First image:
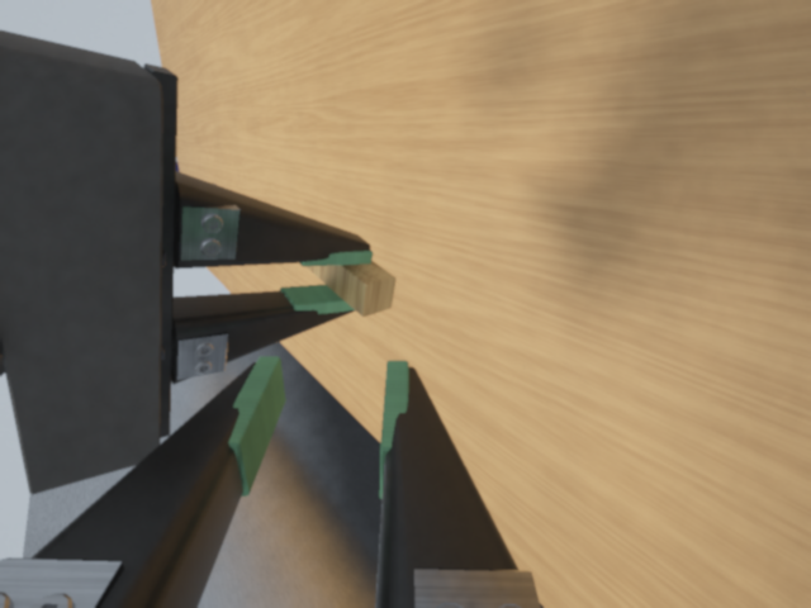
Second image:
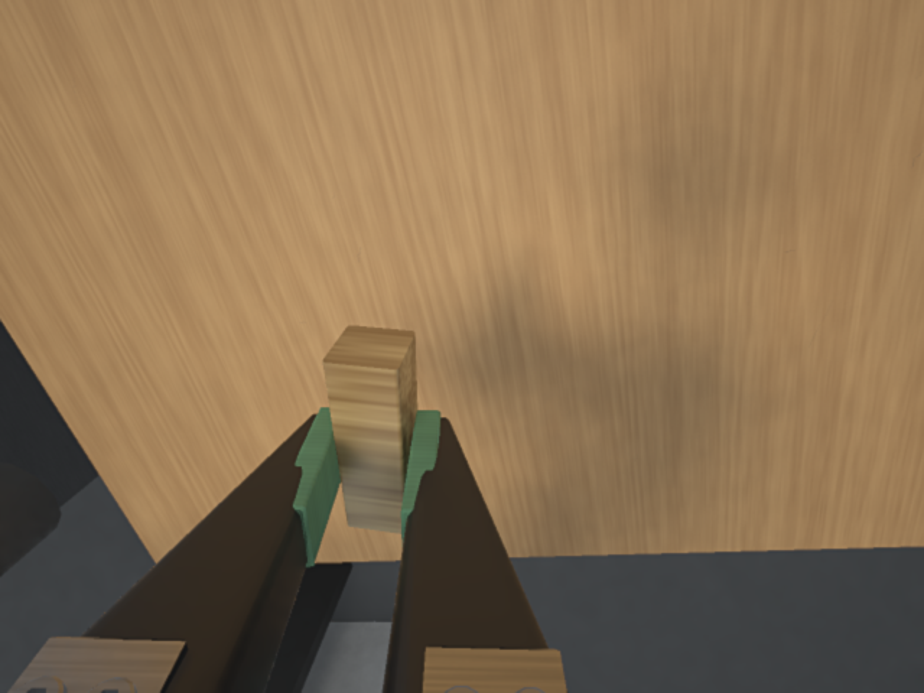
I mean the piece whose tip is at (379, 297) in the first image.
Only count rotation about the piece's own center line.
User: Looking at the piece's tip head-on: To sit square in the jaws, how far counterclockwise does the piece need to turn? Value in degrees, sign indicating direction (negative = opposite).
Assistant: -8
